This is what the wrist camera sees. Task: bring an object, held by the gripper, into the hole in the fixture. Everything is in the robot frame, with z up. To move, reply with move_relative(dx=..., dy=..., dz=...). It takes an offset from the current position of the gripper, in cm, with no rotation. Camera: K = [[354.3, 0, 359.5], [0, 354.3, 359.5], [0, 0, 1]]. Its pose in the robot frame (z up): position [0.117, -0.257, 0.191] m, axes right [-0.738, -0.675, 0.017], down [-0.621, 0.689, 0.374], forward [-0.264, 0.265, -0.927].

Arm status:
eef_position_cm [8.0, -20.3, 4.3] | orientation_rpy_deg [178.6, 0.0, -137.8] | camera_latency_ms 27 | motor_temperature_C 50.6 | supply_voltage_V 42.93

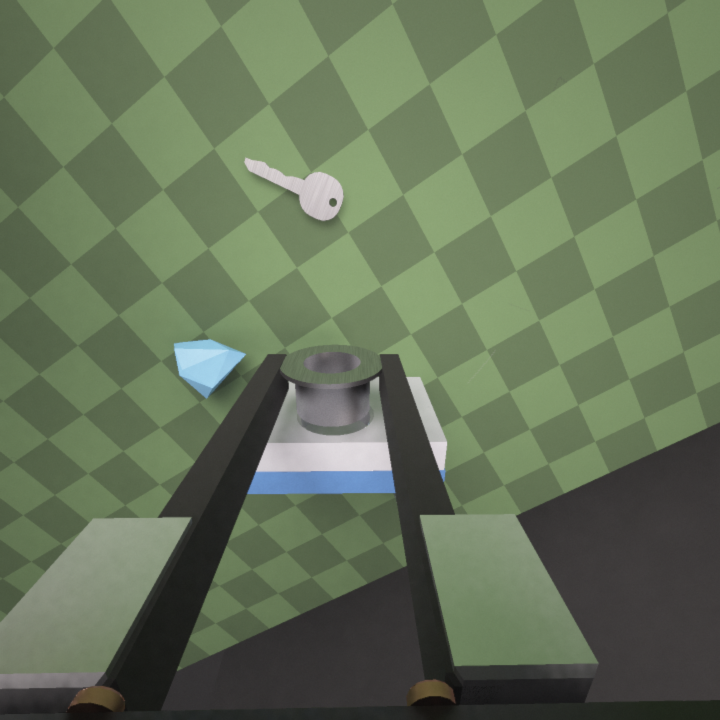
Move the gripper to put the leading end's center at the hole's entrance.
move_relative(dx=-0.6, dy=0.7, dz=-1.0)
